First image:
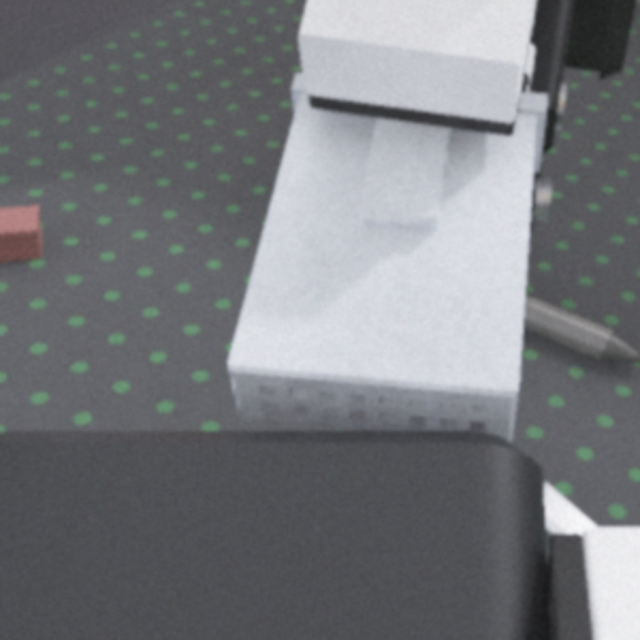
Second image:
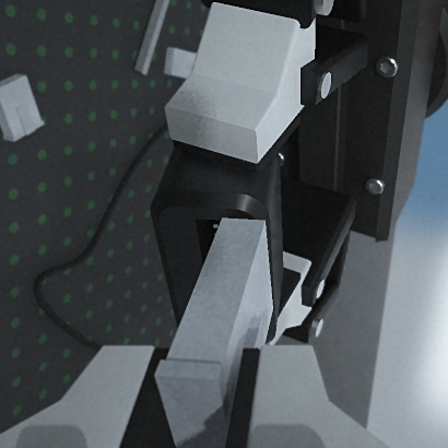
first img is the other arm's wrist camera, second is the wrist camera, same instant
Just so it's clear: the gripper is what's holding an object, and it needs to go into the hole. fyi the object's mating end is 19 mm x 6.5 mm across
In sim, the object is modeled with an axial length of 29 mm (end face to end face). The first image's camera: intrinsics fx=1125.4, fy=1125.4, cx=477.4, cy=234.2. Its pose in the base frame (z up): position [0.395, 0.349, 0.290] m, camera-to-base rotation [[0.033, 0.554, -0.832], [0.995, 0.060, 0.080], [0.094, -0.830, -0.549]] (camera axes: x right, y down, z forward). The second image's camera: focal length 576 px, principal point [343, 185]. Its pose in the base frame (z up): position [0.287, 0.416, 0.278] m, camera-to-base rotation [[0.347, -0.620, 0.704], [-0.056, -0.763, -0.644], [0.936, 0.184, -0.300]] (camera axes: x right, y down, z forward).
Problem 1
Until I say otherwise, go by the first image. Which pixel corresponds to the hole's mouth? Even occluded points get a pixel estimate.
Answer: [338, 470]
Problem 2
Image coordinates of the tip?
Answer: [373, 408]
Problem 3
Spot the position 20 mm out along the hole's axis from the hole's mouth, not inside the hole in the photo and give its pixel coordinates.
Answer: [357, 238]
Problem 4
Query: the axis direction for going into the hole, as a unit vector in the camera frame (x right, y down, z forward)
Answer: [0.00, 0.80, -0.60]
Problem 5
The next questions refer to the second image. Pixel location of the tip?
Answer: [249, 264]
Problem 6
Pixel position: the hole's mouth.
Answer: [224, 263]
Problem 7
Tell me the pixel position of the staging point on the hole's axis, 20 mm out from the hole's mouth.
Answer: [199, 371]
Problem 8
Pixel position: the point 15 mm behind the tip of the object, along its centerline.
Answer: [226, 339]
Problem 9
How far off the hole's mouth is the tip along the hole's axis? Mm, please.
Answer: 2 mm
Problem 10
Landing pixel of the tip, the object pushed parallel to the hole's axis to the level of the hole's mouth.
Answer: [251, 253]
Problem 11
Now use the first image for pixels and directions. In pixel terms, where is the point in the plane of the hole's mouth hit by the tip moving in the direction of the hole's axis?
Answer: [371, 440]
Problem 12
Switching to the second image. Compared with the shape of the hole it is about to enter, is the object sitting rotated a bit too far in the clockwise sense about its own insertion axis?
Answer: No
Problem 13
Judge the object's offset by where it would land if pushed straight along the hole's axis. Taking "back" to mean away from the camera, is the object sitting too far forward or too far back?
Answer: too far forward
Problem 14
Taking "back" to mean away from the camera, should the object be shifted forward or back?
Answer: back
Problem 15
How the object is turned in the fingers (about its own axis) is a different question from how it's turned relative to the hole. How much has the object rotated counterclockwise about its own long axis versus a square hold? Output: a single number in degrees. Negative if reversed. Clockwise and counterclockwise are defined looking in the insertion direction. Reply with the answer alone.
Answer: 0
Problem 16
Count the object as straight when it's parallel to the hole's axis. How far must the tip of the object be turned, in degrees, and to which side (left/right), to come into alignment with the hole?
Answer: 5 degrees, left
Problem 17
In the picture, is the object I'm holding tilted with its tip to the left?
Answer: No
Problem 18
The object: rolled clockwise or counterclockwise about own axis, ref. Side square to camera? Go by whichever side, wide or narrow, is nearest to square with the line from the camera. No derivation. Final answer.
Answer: counterclockwise
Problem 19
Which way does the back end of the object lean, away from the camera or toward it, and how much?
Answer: Toward the camera, 4 degrees.
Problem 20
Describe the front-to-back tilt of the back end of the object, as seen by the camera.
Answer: Leaning toward the camera
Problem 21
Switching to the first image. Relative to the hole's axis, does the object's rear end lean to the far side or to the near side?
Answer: far side
